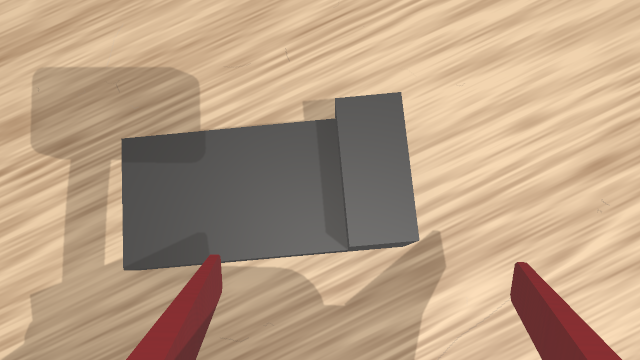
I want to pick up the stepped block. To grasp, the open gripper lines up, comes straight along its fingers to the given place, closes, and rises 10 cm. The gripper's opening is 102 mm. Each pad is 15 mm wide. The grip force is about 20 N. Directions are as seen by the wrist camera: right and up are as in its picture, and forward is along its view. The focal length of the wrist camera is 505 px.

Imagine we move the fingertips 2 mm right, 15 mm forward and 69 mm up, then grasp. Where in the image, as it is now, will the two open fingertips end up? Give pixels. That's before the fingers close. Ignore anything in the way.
(235, 86) and (503, 89)

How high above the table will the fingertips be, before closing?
48 mm

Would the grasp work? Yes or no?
No
